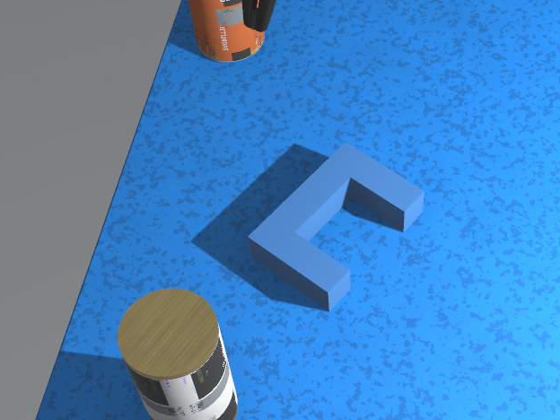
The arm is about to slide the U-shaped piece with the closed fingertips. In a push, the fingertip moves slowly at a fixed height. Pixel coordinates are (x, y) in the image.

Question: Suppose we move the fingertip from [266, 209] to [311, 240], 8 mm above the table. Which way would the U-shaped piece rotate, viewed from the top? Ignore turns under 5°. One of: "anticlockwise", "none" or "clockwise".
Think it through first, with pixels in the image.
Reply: In the image, it goes mostly right.
The center of mass is at [329, 218]. Projected to the push's height, it's at [330, 223].
The push's line passes below the center of mass.
Pushing right, below the center of mass, turns it counterclockwise.
Answer: anticlockwise
